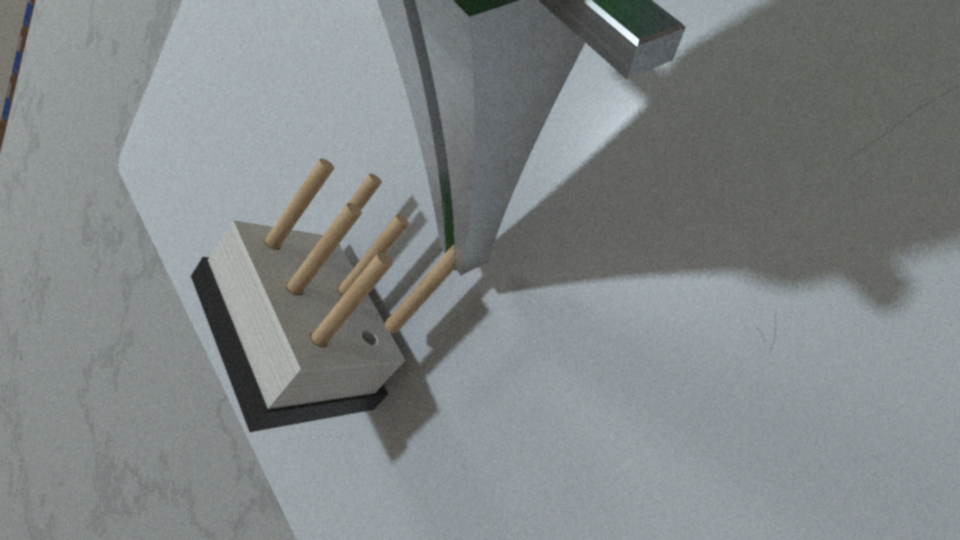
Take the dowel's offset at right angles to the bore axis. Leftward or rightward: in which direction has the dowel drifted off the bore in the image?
Rightward

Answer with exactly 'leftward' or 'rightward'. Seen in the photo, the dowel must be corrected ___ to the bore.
leftward
